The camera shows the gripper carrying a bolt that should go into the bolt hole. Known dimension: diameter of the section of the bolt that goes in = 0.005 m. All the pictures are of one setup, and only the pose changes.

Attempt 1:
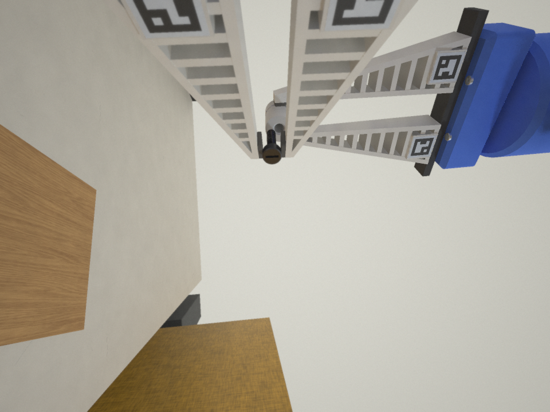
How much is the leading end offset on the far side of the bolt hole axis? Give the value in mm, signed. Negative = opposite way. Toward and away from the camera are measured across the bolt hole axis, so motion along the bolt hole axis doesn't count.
2.1
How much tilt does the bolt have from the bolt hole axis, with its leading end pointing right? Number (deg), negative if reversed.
0
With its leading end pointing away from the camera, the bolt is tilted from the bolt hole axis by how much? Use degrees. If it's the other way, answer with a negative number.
0
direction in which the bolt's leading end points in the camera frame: [-0.02, -0.63, 0.77]

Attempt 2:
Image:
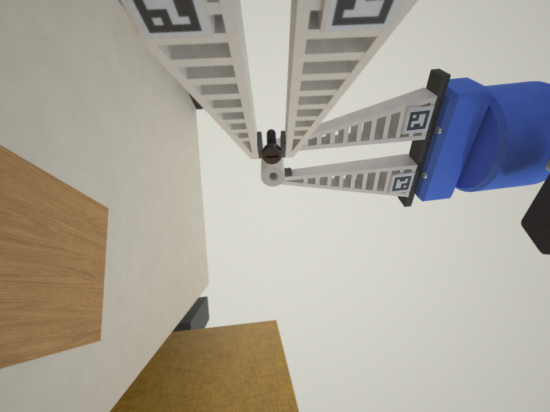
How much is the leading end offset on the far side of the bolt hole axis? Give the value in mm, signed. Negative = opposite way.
-32.1
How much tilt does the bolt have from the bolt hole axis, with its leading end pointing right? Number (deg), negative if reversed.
0
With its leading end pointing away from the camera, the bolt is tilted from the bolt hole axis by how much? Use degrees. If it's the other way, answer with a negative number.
0
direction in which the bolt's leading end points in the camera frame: [-0.02, -0.63, 0.77]

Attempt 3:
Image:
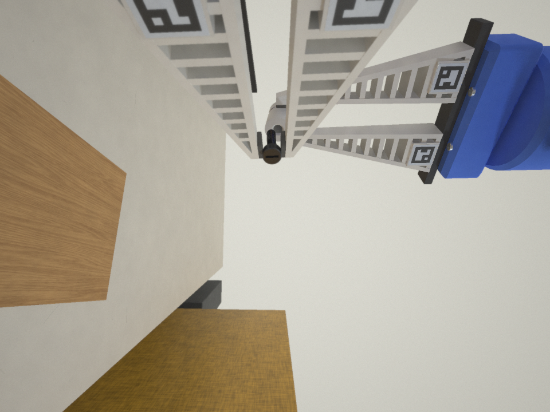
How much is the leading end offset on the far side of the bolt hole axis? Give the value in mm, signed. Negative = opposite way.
-1.8
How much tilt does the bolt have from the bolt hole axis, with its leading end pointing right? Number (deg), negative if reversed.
-7
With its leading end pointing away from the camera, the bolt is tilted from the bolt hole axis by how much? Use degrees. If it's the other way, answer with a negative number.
3
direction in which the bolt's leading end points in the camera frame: [-0.02, -0.63, 0.77]

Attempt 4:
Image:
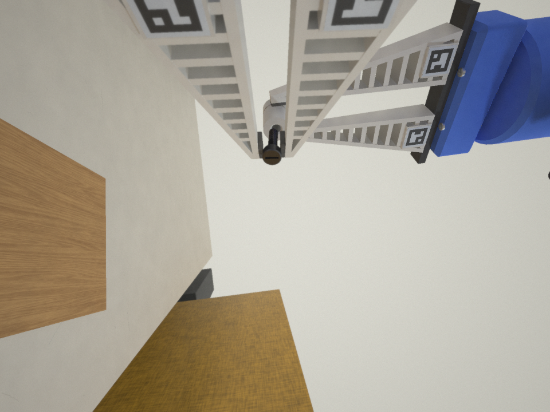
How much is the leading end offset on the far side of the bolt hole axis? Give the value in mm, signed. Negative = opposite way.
-2.7
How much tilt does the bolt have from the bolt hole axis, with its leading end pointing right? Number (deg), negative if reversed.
3
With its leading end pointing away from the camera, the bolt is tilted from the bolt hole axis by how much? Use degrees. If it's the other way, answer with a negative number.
2
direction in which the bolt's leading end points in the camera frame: [0.03, -0.67, 0.74]

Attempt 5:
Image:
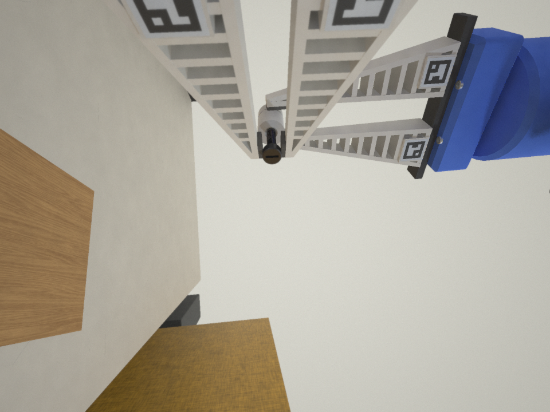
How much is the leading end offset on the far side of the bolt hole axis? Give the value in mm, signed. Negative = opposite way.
0.0
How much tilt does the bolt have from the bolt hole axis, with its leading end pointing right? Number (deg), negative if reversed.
0
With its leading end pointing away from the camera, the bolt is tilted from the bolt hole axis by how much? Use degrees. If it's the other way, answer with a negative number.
0
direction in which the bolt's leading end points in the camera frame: [-0.02, -0.63, 0.77]

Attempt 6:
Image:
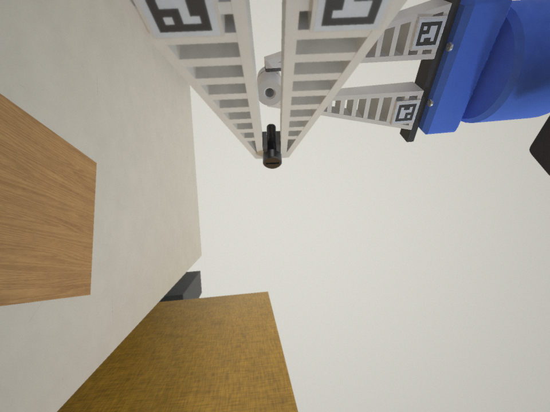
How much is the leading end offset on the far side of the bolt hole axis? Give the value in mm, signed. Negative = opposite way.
7.5
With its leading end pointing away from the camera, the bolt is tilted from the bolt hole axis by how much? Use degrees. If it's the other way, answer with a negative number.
-15
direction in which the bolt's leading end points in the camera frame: [-0.03, -0.85, 0.53]

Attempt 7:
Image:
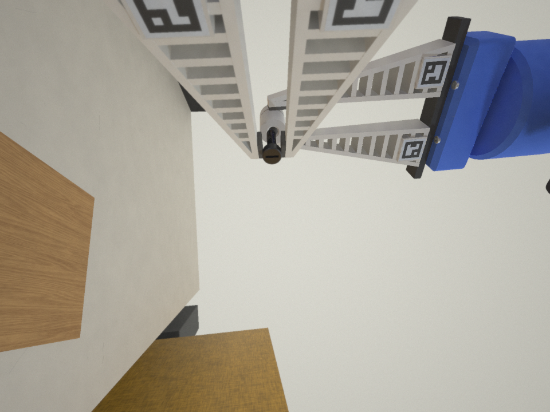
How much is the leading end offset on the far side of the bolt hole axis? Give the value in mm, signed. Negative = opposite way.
-1.2
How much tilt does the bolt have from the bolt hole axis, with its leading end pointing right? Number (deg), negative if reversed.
1
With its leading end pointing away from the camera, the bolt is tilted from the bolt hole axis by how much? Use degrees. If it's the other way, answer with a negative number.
-2
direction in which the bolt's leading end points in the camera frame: [-0.02, -0.63, 0.77]

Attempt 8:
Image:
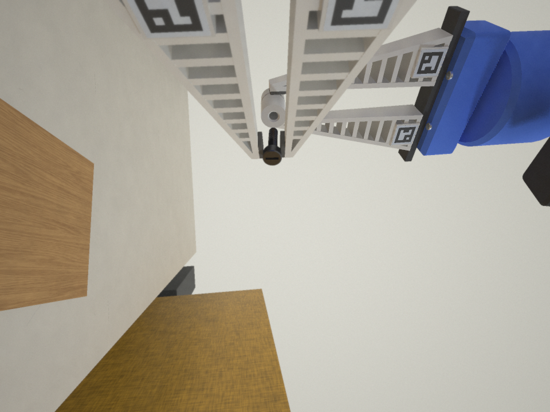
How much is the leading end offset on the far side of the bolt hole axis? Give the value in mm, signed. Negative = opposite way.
-1.1
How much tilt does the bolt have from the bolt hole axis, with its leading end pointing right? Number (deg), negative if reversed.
3
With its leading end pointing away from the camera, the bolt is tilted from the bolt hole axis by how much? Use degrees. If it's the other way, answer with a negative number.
0
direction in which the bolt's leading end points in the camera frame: [0.02, -0.70, 0.71]
